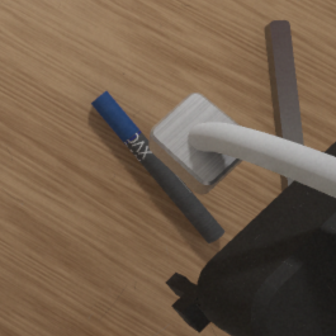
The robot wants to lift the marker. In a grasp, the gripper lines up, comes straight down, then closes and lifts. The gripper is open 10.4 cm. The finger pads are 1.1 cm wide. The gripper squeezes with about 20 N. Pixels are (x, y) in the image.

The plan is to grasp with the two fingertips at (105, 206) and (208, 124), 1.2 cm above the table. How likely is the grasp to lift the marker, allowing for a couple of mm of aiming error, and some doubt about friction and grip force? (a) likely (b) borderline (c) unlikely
b
